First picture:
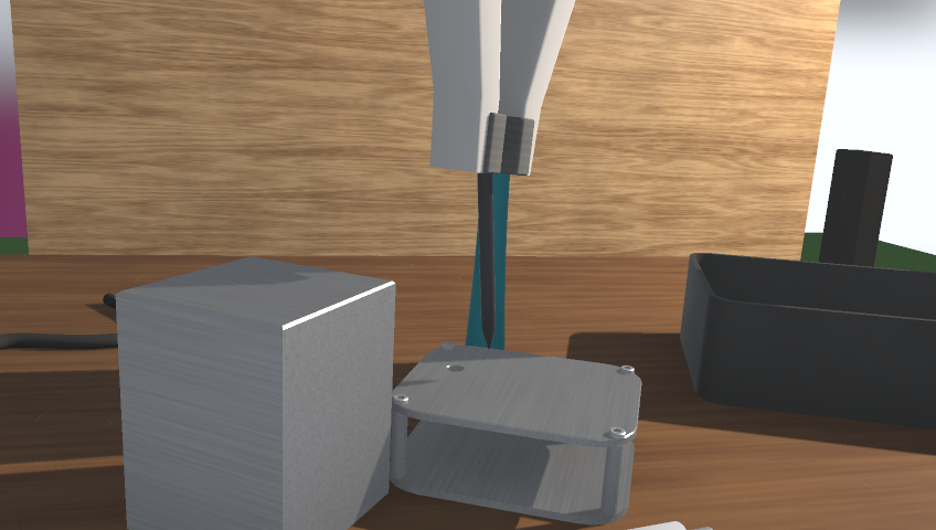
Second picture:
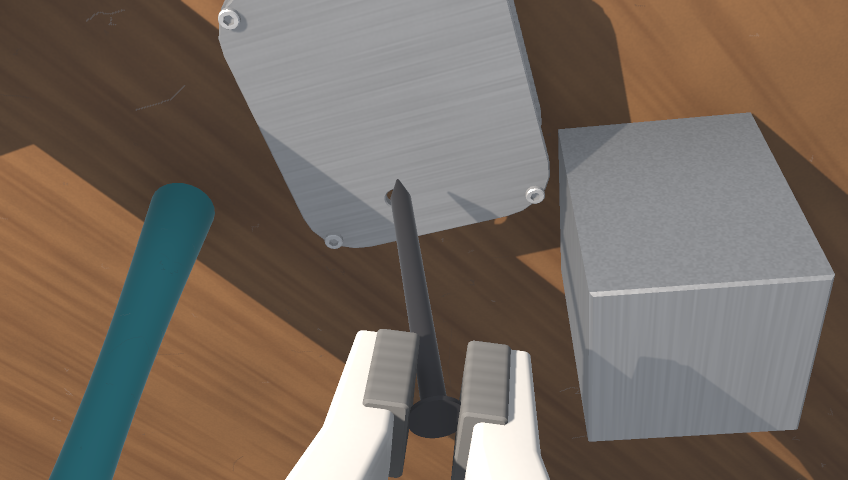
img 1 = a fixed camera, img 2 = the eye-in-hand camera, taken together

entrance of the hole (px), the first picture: x=454, y=368
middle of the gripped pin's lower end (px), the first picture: x=489, y=348
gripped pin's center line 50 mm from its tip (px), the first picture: x=485, y=204
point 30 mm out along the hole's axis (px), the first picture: x=459, y=285
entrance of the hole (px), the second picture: x=397, y=198
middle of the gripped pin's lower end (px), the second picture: x=397, y=180
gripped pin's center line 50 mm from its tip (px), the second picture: x=422, y=331
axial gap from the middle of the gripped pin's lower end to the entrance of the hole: 10.6 mm
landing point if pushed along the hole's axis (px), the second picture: x=399, y=155
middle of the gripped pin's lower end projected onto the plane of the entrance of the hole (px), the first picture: x=487, y=377
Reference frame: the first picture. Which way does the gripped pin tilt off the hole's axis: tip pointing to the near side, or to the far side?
far side
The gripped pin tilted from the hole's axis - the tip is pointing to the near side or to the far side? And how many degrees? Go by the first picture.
far side, 6 degrees
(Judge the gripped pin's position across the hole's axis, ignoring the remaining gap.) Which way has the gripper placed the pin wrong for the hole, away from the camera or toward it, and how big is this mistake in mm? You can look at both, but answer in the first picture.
Toward the camera, 7.3 mm.
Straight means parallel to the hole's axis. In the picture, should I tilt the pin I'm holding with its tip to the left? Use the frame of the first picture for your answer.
Yes
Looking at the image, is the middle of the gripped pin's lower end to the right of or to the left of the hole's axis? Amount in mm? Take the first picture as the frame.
right, 11.3 mm
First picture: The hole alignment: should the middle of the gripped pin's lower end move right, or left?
left
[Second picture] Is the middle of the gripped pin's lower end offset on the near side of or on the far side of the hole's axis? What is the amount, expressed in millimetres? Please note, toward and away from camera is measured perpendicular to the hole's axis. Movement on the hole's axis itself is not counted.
near side, 13.5 mm
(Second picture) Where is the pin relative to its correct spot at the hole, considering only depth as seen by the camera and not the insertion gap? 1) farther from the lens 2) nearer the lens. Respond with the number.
2
